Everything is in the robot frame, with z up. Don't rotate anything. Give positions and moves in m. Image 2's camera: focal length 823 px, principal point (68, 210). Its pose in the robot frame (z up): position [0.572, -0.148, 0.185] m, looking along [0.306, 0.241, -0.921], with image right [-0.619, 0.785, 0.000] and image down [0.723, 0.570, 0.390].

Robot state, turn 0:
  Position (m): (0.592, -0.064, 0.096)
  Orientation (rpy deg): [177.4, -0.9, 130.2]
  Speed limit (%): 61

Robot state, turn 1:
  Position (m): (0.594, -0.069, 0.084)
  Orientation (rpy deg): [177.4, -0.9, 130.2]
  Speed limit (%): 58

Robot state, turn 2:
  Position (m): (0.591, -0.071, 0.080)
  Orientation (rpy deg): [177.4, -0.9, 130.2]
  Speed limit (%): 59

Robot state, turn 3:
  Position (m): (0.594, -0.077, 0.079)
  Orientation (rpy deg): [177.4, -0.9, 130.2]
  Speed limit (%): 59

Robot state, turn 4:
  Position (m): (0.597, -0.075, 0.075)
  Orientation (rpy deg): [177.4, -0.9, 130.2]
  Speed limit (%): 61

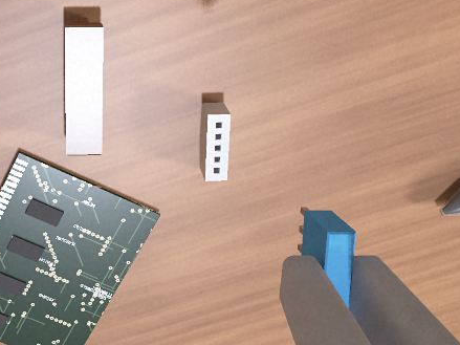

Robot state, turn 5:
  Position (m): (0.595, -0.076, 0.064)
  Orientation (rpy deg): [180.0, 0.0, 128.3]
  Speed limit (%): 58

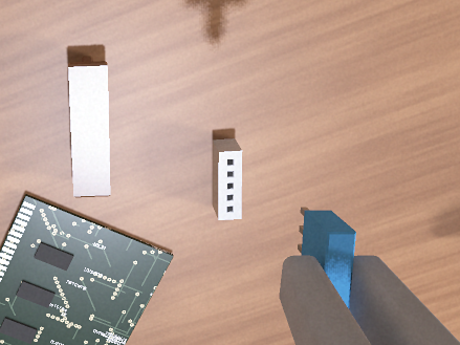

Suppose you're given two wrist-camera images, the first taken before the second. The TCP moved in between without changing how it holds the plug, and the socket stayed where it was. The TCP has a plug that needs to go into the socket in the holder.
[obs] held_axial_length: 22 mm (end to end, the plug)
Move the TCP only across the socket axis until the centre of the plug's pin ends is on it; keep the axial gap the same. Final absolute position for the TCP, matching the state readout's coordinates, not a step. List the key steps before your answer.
Now at (0.595, -0.076, 0.064)
Move by (0.013, 0.013, 0.000)
x: 0.595 + 0.013 = 0.608
y: -0.076 + 0.013 = -0.063
z: 0.064 + 0.000 = 0.064
Answer: (0.608, -0.063, 0.064)
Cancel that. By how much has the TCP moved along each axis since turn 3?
(0.001, 0.001, -0.015)
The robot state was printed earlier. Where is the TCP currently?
(0.595, -0.076, 0.064)
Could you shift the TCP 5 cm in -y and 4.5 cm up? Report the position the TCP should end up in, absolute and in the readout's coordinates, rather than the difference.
(0.595, -0.126, 0.109)
